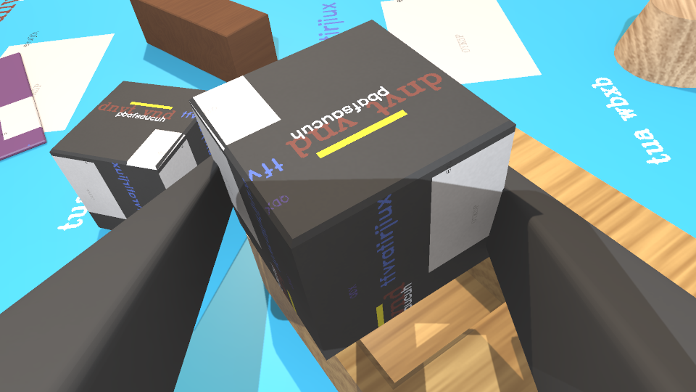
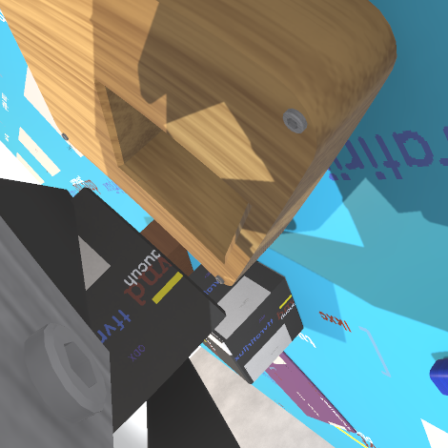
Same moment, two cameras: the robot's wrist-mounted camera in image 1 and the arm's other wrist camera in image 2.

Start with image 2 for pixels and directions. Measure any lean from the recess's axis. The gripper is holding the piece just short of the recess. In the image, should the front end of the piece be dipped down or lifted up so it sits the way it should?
down

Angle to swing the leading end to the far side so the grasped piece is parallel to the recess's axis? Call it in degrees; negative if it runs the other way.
-3

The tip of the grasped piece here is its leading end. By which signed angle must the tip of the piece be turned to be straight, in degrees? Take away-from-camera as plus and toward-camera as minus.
-3°

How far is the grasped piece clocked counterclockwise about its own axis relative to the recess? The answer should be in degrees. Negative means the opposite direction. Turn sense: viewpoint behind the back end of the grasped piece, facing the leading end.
-3

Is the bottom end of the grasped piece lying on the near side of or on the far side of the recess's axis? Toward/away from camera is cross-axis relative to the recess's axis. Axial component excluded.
Near side

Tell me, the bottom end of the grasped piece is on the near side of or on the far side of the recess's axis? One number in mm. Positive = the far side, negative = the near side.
-4.1

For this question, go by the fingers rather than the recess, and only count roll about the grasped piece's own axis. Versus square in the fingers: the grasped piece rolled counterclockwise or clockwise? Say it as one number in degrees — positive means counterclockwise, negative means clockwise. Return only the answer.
+32
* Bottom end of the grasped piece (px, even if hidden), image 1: (358, 240)
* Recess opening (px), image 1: (409, 263)
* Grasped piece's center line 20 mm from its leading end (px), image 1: (351, 191)
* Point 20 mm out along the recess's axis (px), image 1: (408, 220)
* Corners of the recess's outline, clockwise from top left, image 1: (292, 252), (419, 179), (536, 275), (394, 379)
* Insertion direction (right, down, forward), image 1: [0.09, 0.70, 0.71]
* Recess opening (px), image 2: (168, 180)
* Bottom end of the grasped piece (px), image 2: (152, 269)
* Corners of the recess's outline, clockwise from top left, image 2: (98, 84), (244, 203), (221, 259), (120, 167)
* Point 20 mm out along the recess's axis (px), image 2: (122, 223)
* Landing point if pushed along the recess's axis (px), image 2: (207, 216)
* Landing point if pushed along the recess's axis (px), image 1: (364, 291)

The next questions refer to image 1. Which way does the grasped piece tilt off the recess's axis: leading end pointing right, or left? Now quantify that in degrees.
Right, 1°

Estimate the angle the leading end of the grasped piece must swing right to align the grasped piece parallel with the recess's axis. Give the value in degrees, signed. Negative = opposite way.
-1
